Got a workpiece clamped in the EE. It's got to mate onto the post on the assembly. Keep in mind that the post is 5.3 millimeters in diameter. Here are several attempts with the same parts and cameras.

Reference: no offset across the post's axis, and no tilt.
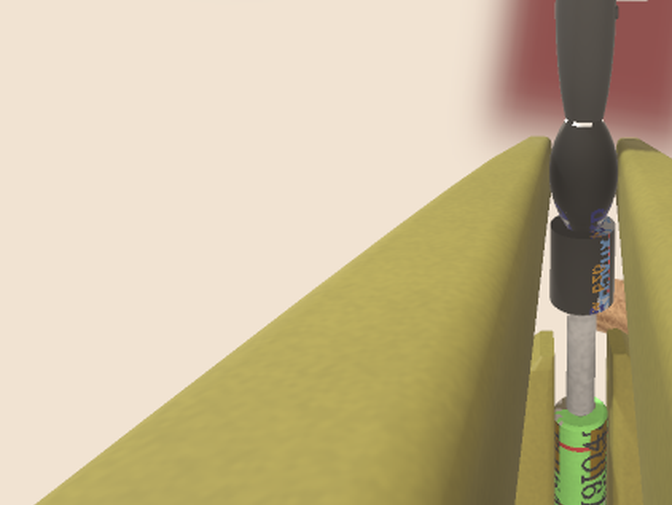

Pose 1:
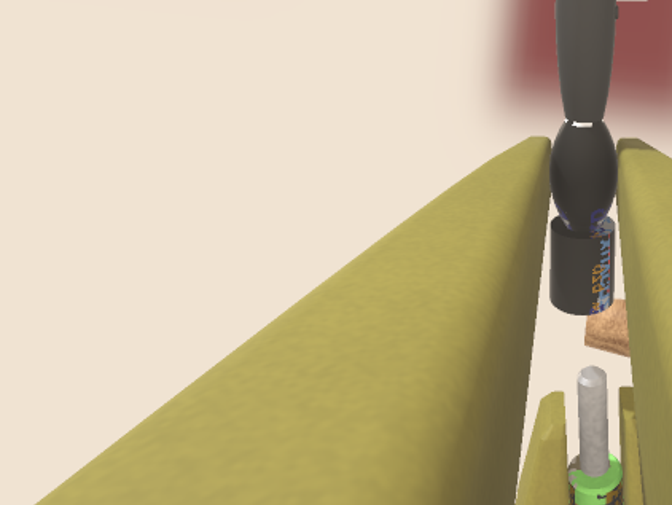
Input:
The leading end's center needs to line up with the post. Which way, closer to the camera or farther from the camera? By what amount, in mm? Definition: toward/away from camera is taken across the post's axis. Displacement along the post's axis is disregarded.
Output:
Closer, 5 mm

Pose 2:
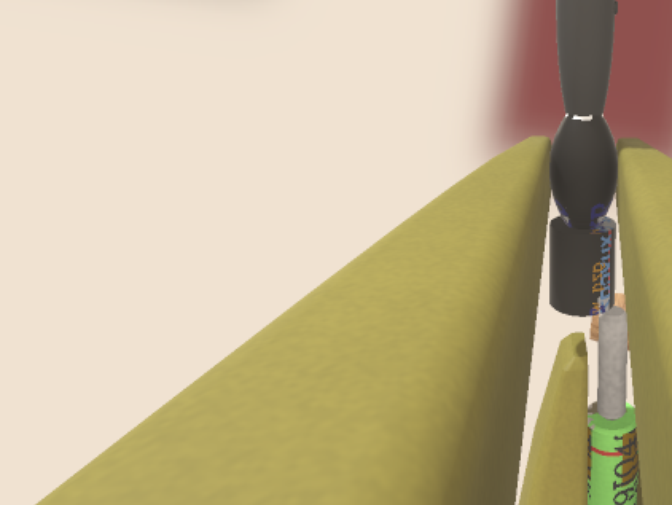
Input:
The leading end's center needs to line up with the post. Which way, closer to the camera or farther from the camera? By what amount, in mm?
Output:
Farther, 3 mm

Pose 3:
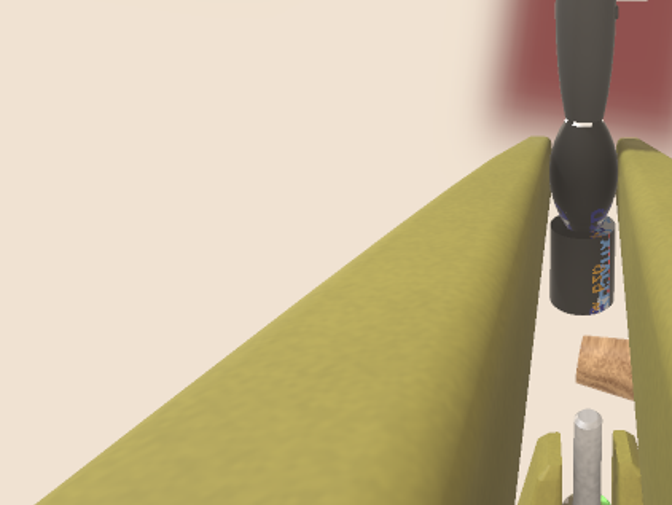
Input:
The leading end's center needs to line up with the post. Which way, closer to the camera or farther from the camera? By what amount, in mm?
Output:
0 mm

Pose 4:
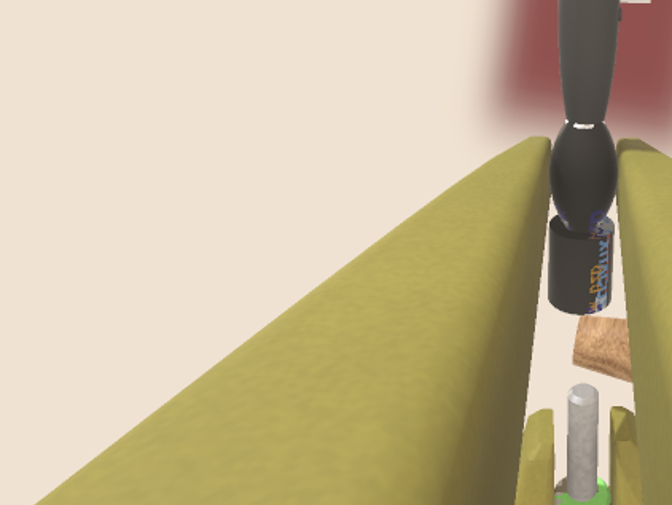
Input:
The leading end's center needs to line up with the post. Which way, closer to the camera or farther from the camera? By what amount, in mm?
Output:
Closer, 10 mm

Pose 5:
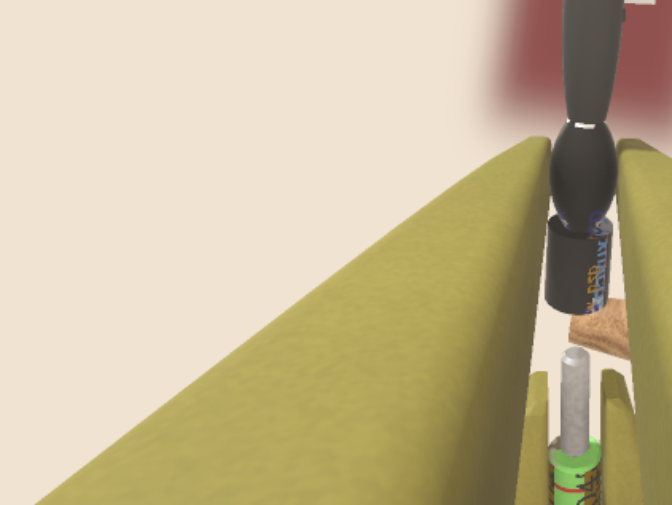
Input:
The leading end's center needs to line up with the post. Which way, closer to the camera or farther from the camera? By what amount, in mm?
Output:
Closer, 2 mm

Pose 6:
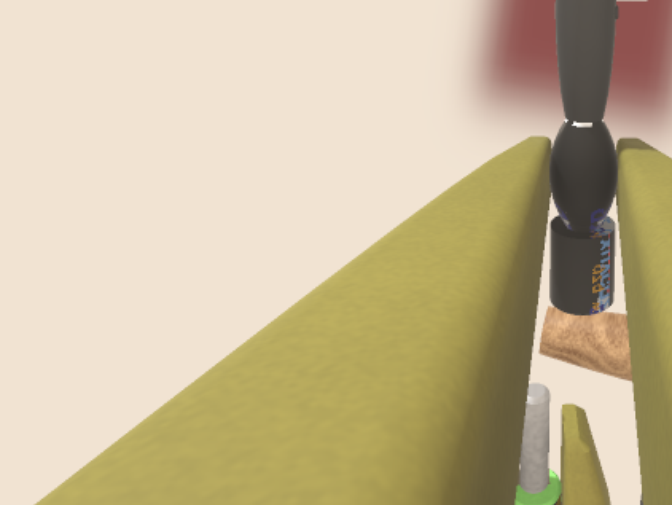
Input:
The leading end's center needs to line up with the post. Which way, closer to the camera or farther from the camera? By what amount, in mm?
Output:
Closer, 5 mm

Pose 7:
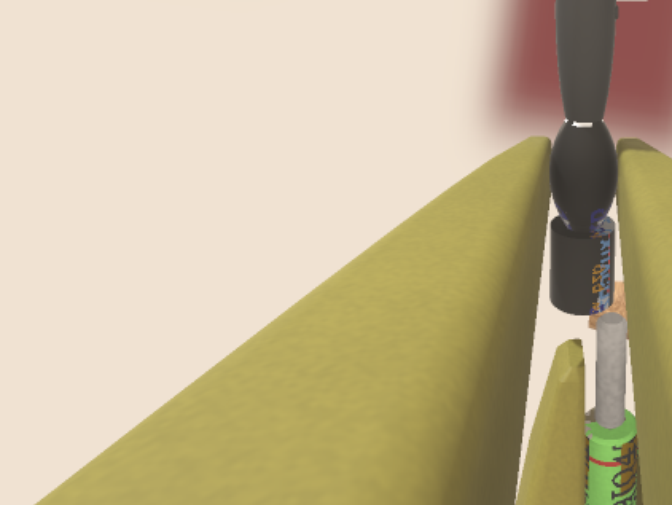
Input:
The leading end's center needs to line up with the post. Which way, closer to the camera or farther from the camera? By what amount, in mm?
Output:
Closer, 5 mm
